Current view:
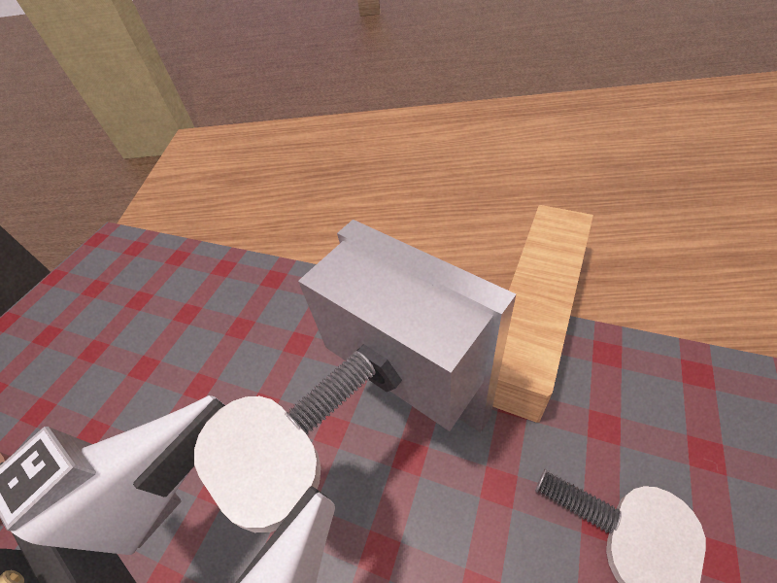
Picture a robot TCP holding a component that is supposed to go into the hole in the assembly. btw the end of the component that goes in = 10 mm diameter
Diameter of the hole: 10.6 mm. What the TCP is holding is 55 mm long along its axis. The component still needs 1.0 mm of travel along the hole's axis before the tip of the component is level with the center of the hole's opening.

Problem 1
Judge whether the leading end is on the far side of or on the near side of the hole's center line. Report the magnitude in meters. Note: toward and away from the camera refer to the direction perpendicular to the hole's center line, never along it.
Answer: Near side, 0.0065 m
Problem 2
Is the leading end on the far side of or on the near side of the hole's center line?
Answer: Near side
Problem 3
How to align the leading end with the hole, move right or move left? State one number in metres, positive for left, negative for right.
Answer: -0.0038
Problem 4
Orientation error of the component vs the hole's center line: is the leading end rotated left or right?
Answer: Right
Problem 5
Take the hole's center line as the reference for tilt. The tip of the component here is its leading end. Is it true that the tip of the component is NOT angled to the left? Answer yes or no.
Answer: yes
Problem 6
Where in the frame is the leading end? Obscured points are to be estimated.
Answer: (365, 362)
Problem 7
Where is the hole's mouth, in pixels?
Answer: (372, 372)
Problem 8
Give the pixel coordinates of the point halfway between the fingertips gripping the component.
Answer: (270, 446)
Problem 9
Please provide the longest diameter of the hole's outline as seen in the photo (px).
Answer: 32 px
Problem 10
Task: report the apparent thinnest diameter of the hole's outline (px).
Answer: 10 px
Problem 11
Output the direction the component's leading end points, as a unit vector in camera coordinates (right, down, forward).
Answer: [0.70, -0.58, 0.42]
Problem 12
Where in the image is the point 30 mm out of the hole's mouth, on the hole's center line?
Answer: (309, 446)
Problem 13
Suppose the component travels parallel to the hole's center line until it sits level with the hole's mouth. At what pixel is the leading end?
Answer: (367, 360)
